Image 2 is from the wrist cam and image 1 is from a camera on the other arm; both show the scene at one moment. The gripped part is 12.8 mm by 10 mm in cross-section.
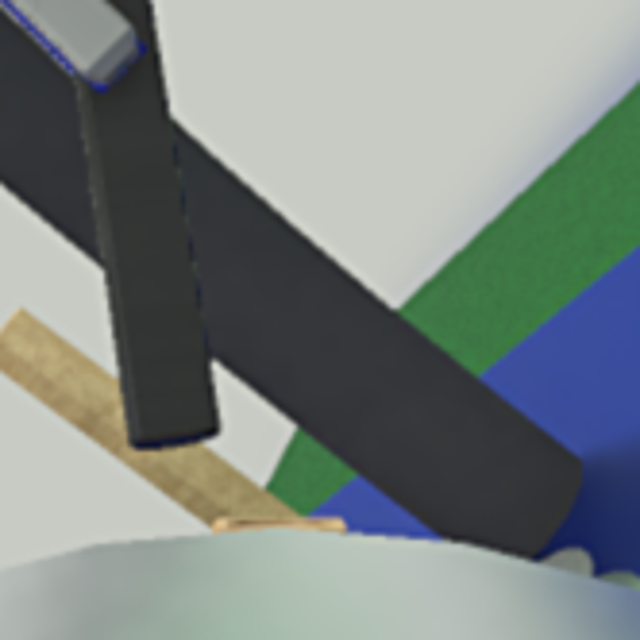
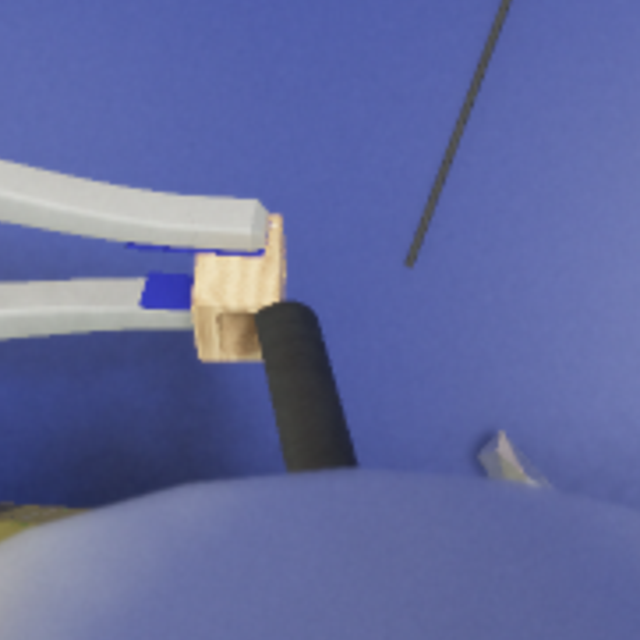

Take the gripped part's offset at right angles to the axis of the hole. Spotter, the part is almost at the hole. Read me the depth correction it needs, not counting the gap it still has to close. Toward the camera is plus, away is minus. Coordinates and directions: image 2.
-14.5 mm
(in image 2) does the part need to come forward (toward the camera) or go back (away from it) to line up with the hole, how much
back, 14.5 mm
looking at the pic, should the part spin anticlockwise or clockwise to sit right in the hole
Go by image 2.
clockwise
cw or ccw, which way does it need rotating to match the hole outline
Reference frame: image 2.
cw
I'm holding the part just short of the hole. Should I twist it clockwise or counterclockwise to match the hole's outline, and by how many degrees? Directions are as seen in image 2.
Clockwise, 16 degrees.
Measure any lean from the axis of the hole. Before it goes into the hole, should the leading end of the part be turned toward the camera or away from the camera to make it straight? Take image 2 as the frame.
toward
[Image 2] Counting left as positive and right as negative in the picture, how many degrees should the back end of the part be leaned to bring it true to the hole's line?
10°
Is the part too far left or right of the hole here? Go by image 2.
right
